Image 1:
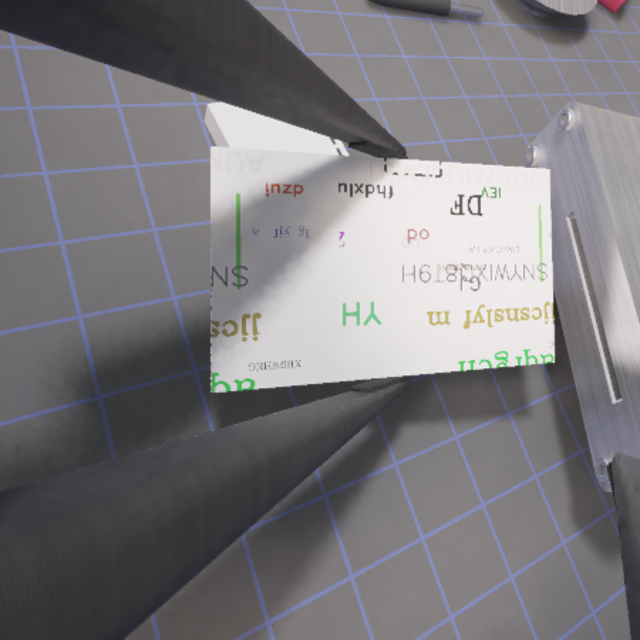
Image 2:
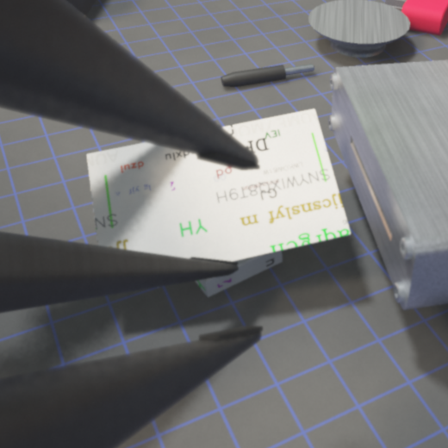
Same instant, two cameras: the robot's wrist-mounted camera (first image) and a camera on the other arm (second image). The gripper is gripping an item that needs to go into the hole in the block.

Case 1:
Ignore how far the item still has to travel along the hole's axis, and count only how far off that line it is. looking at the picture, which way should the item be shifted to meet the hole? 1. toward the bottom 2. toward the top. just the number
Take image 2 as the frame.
1

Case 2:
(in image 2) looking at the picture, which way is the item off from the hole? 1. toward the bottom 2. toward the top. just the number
2

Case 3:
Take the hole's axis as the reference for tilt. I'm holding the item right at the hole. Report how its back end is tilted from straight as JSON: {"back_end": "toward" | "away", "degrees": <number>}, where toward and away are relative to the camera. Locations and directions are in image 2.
{"back_end": "away", "degrees": 3.8}

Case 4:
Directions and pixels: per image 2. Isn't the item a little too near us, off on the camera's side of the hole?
No

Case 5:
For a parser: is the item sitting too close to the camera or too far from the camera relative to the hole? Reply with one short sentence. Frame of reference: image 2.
It is too far from the camera.

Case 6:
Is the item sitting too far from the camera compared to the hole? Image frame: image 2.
Yes

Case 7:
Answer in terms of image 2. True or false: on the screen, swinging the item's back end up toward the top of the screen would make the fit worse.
False

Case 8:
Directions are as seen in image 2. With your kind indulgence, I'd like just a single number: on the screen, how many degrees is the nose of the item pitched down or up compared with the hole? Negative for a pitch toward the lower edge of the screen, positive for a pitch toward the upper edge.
+6.0°
